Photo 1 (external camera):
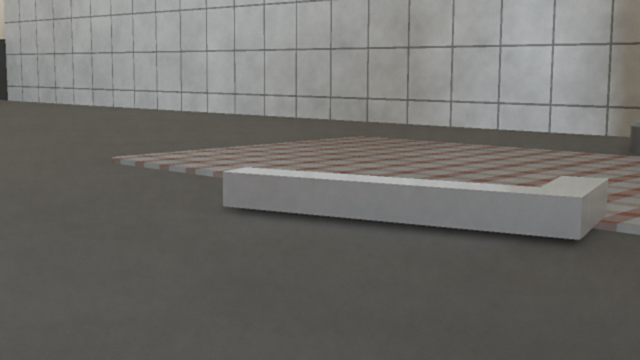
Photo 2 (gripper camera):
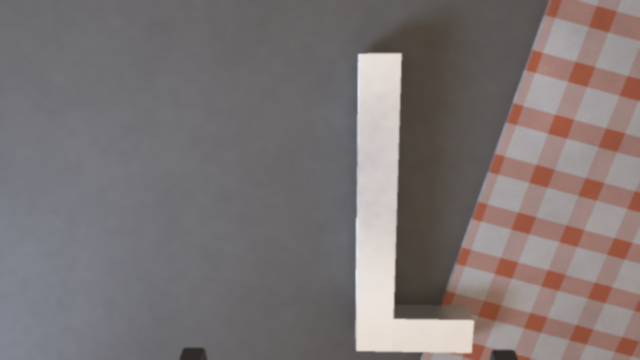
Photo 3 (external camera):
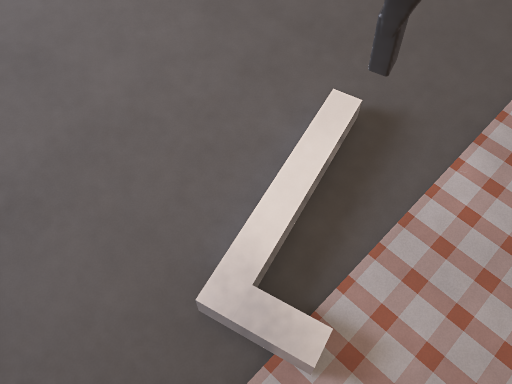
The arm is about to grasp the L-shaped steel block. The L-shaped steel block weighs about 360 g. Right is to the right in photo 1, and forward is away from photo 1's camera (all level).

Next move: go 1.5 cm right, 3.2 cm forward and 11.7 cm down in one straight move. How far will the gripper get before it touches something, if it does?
About 11.8 cm
